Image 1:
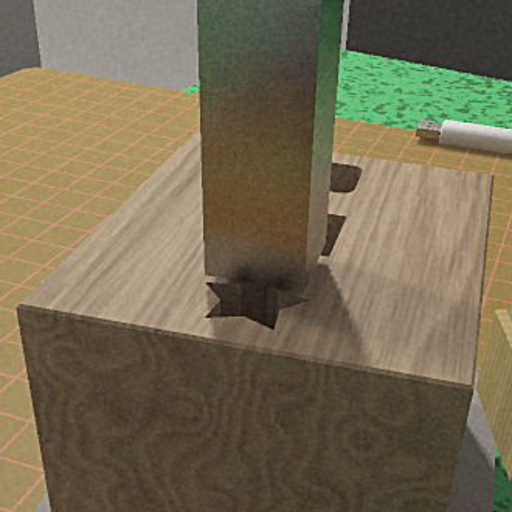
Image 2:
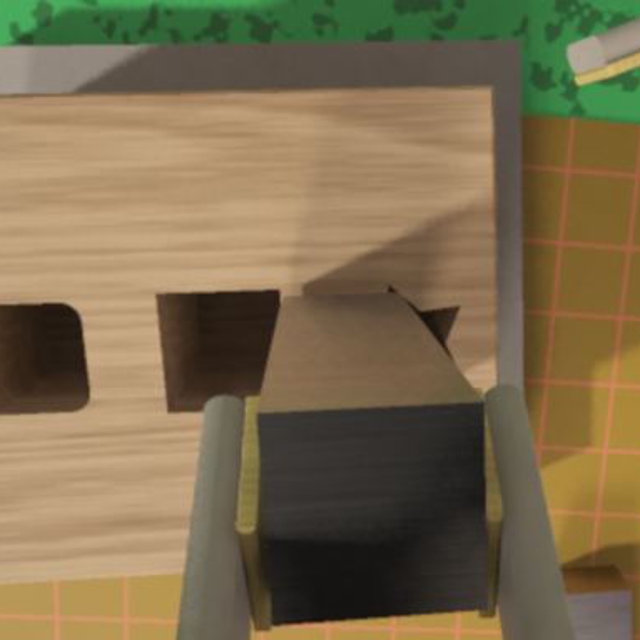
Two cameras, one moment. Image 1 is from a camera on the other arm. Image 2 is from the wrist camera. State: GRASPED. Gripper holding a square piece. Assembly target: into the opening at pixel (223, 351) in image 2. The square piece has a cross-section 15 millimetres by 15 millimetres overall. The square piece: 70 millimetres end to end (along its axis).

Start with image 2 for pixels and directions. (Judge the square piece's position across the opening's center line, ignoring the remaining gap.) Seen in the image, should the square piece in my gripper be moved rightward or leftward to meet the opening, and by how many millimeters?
Leftward, 16.0 mm
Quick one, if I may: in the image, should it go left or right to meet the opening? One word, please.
left
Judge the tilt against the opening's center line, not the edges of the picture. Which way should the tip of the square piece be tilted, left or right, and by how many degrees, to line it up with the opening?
Right, 2 degrees
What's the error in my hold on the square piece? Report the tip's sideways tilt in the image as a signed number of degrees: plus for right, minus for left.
-2°
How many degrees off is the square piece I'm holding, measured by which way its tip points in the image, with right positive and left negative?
-2°
